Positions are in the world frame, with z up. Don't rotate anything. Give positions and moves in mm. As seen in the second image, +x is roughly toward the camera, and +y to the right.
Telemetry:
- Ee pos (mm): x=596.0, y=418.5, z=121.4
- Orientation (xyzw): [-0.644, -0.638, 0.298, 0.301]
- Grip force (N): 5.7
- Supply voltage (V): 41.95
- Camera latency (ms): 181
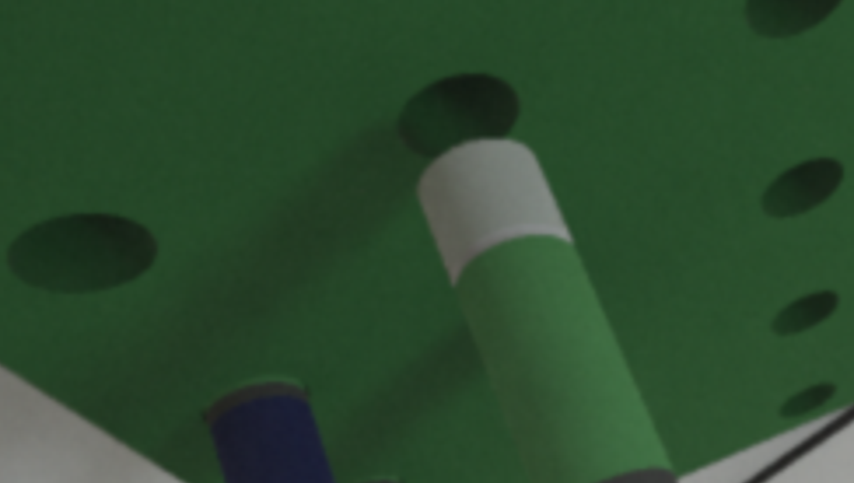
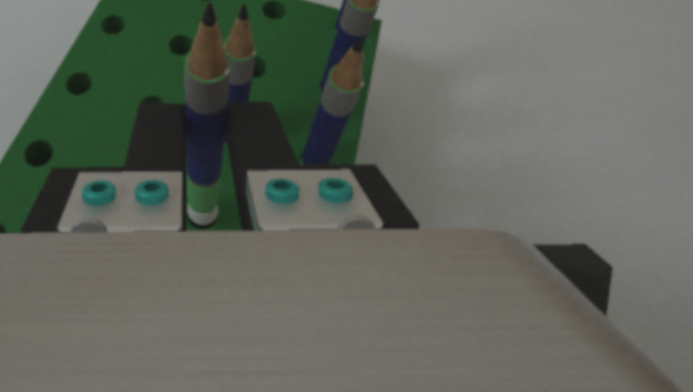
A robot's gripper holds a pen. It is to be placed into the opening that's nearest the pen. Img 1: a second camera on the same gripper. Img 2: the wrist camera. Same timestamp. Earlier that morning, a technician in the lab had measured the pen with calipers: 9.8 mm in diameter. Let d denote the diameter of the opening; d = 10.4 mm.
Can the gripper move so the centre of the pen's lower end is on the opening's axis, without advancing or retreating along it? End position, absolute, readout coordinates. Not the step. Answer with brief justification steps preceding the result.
Now at x=596.0, y=418.5, z=121.4
Move by x=-1.4, y=0.0, z=0.0
x: 596.0 - 1.4 = 594.6
y: 418.5 + 0.0 = 418.5
z: 121.4 + 0.0 = 121.4
So: x=594.6, y=418.5, z=121.4
